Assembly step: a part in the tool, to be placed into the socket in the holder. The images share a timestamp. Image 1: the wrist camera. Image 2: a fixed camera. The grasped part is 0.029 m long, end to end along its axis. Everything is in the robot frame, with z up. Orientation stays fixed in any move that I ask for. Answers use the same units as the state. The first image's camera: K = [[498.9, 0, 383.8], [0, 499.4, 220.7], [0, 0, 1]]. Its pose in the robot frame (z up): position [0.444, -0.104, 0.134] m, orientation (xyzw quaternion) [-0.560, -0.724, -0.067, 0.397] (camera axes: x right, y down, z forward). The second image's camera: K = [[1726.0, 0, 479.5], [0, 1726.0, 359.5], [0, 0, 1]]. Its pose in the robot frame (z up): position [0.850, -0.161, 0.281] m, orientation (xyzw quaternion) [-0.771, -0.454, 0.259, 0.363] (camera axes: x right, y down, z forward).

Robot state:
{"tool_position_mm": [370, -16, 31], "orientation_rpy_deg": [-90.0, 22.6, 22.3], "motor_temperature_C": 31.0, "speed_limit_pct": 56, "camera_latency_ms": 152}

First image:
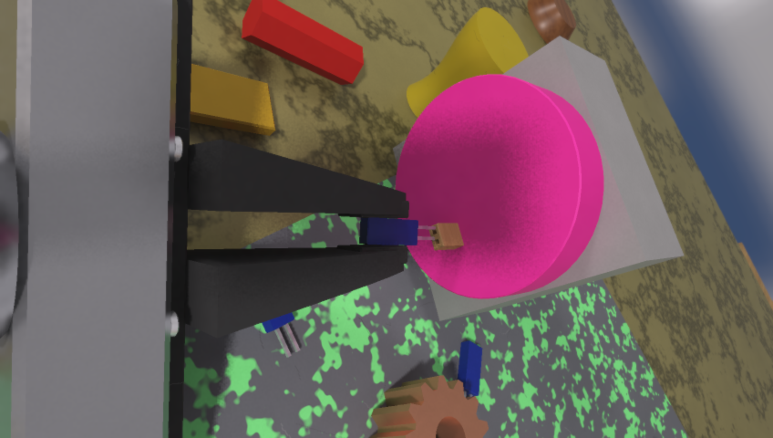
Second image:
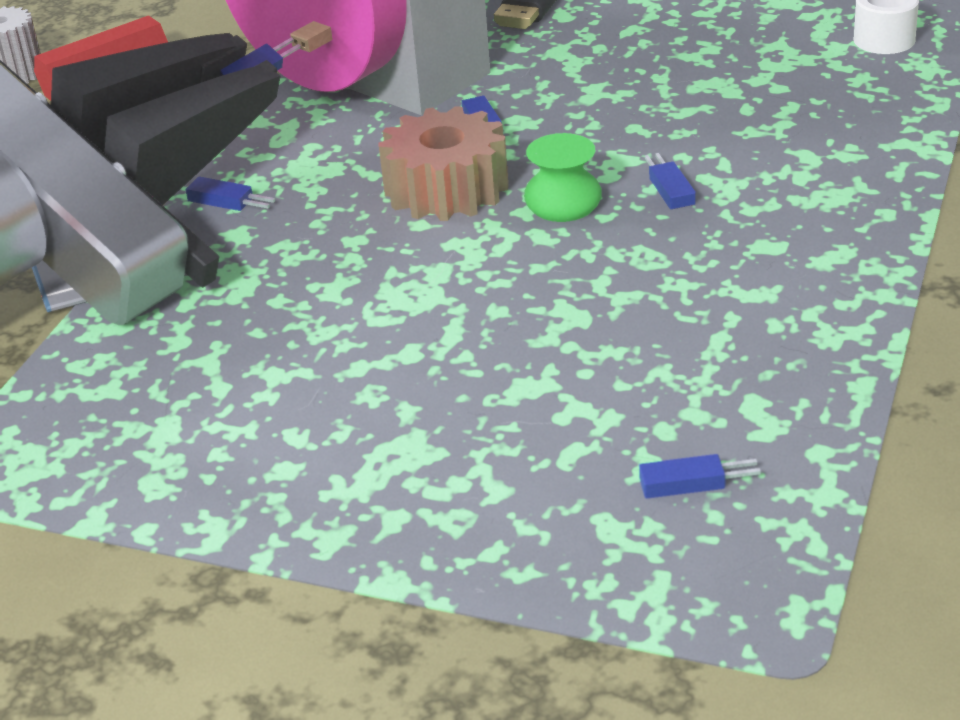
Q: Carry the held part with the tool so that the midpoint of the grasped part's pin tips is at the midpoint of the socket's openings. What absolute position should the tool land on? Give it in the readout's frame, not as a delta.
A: [371, -15, 31]
